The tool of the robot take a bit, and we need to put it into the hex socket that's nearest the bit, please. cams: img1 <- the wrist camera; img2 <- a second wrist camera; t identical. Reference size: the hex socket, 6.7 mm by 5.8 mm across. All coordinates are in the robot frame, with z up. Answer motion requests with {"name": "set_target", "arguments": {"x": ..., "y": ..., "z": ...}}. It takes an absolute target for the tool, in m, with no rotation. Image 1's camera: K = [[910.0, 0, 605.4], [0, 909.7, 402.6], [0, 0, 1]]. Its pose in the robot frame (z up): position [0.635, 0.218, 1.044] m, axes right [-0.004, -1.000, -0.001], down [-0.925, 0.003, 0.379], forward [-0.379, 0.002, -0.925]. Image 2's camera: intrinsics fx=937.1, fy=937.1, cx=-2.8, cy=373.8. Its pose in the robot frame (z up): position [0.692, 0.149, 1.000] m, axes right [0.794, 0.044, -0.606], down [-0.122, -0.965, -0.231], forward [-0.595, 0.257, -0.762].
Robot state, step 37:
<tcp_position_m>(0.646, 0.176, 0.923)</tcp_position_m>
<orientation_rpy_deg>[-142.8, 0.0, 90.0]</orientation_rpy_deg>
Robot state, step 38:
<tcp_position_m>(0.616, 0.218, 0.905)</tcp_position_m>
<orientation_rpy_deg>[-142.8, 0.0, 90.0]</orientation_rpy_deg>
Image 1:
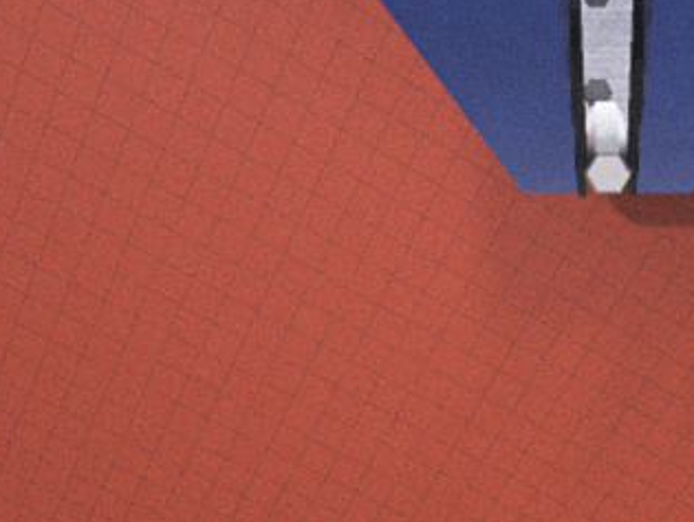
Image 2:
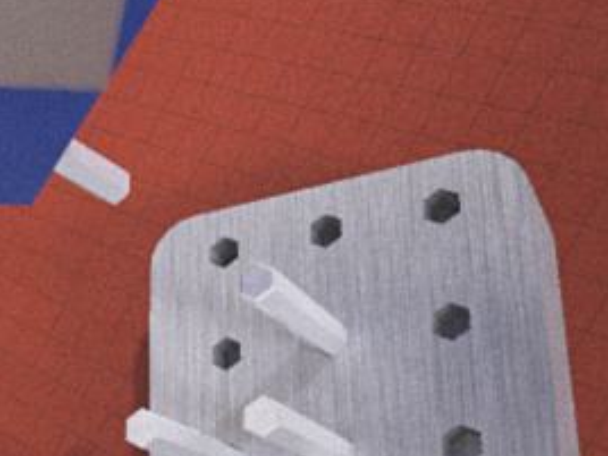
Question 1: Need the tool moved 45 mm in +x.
{"name": "set_target", "arguments": {"x": 0.661, "y": 0.218, "z": 0.905}}
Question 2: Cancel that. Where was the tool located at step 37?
(0.646, 0.176, 0.923)
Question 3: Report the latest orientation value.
[-142.8, 0.0, 90.0]
